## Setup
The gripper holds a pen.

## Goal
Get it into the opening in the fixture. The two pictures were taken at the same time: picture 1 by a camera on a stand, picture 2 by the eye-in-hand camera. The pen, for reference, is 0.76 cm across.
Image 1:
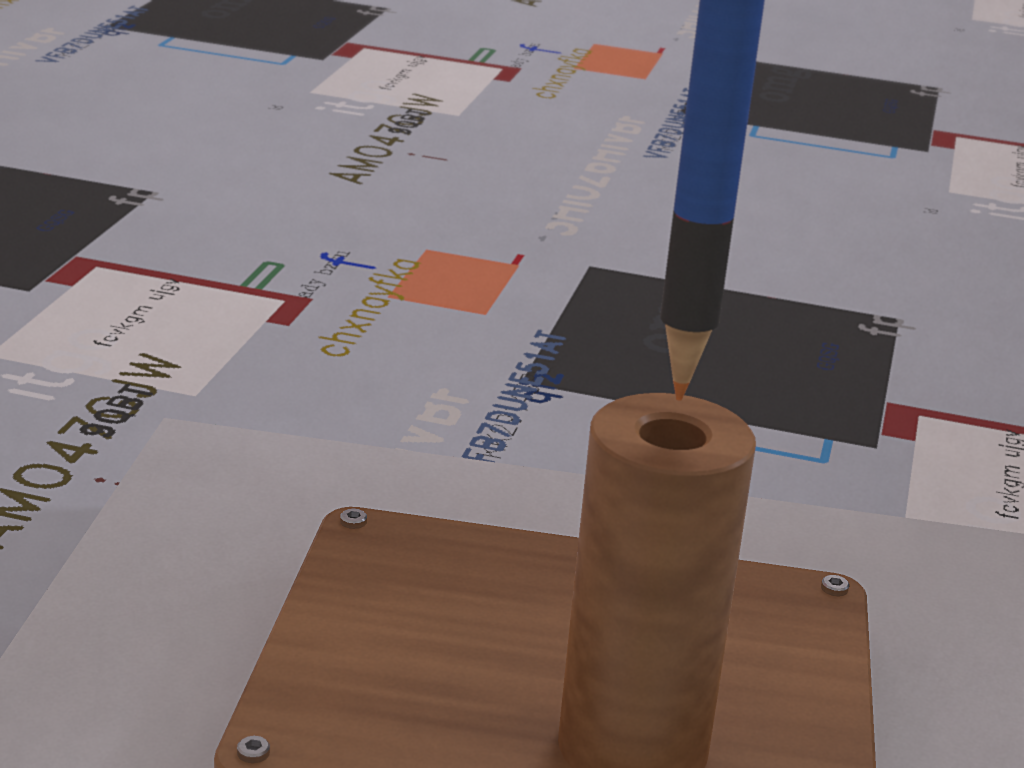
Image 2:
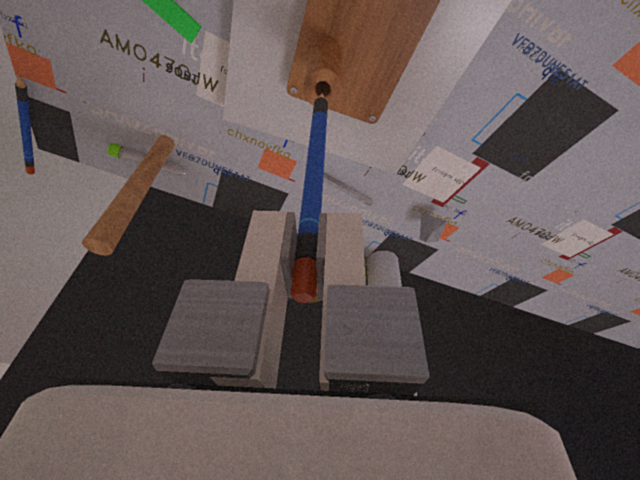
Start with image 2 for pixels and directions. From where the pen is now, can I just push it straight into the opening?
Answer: Yes. It's lined up and straight, so slide it straight in.

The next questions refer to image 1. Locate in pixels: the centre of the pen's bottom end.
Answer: [679, 399]

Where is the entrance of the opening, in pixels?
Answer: [673, 430]

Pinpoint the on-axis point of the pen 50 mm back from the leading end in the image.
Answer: [728, 28]

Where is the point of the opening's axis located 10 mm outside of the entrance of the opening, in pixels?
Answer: [681, 363]

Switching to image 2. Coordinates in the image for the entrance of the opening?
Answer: [322, 89]

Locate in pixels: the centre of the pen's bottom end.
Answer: [321, 94]

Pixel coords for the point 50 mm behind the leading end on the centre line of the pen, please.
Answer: [317, 145]

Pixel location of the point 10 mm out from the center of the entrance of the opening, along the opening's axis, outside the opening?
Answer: [321, 98]

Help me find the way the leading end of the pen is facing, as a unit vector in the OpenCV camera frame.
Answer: [0.05, -0.77, 0.63]

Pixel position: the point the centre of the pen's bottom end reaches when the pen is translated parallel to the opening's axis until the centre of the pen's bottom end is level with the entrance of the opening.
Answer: [322, 90]

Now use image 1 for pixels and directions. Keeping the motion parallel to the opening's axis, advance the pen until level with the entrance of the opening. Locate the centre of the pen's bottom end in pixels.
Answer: [674, 431]
